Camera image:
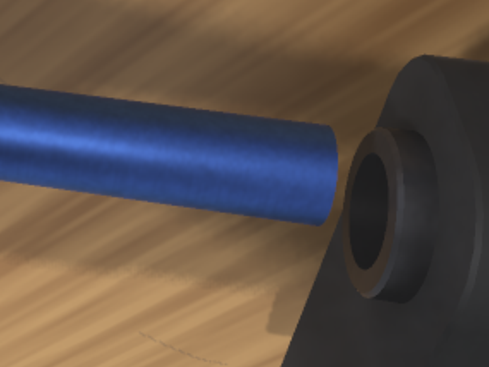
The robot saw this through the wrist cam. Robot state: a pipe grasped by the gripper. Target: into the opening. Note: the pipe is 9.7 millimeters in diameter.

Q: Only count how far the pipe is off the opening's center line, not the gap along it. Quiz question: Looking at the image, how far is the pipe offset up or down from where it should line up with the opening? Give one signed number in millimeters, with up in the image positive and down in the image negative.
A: +2.7 mm
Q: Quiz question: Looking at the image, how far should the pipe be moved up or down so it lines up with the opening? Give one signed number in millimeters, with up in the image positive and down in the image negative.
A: -2.7 mm
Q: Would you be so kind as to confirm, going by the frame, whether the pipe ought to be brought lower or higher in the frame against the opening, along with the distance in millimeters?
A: Lower, 2.7 mm
